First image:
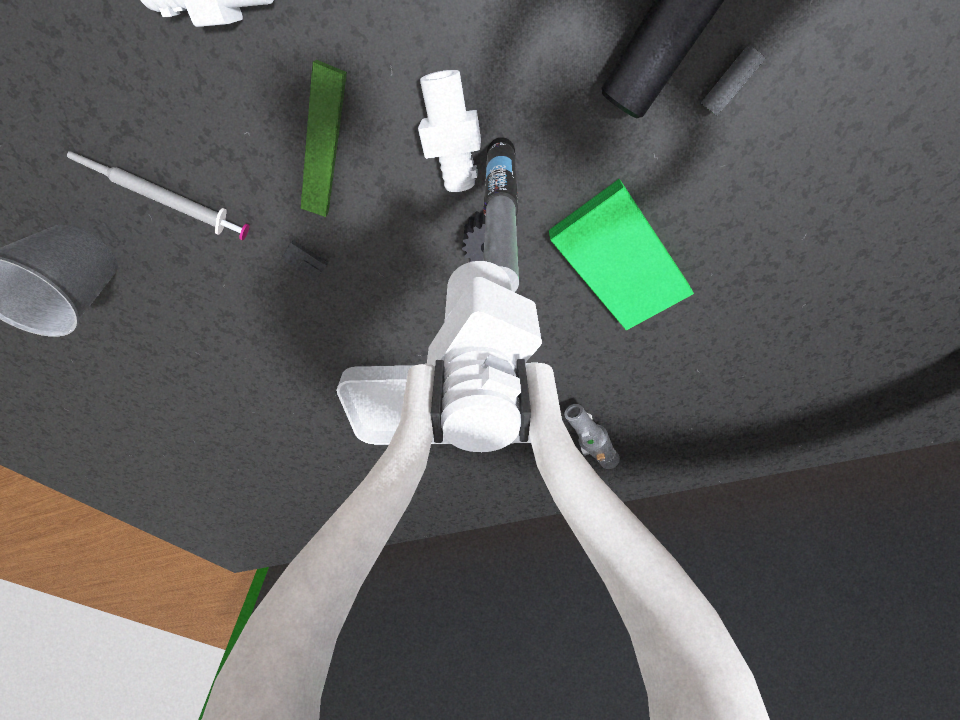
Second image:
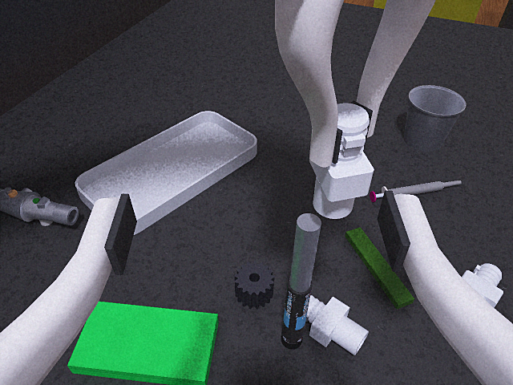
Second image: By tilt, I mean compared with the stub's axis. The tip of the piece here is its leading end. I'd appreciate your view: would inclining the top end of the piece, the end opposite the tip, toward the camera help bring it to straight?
No

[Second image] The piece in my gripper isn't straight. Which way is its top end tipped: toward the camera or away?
Toward the camera.

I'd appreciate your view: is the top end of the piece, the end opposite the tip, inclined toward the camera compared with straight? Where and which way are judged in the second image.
Yes

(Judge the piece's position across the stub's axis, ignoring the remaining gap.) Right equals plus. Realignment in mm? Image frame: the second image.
-10.8 mm

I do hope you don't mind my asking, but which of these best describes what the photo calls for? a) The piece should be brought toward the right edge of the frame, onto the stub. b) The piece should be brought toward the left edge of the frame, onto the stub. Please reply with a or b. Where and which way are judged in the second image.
b

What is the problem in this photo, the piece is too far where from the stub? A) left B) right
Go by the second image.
B
